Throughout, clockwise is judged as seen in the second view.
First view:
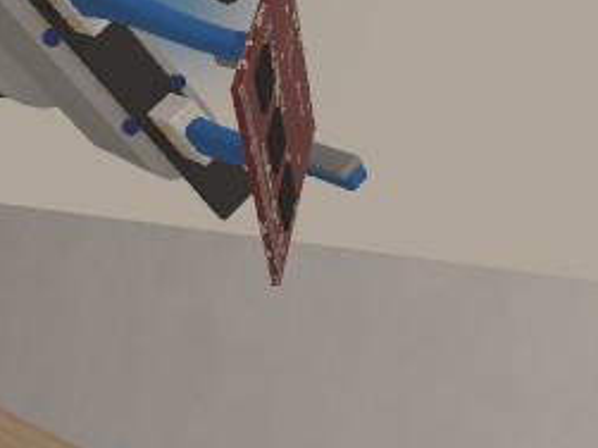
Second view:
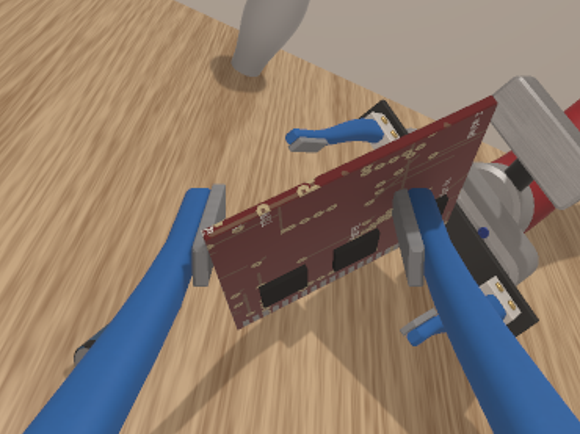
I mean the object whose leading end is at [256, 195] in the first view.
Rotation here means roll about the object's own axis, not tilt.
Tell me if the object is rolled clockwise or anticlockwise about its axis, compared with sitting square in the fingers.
anticlockwise
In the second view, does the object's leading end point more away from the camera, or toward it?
away
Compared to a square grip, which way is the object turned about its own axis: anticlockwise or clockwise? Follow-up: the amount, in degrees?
26 degrees anticlockwise
